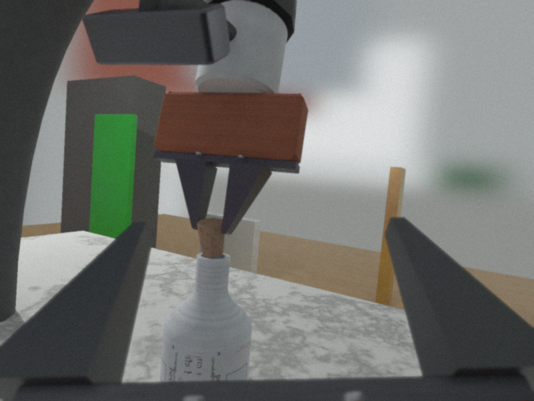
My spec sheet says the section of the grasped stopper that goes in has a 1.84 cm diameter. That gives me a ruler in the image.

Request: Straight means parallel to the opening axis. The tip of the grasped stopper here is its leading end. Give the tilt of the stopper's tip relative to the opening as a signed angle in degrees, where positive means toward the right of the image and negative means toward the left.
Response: +8°

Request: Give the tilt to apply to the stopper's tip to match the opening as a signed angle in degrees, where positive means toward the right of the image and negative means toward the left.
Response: -8°

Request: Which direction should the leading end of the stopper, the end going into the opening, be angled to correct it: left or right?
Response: left

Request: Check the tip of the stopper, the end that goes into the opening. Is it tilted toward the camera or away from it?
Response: Away from it

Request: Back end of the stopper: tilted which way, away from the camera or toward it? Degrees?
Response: Toward the camera, 11°
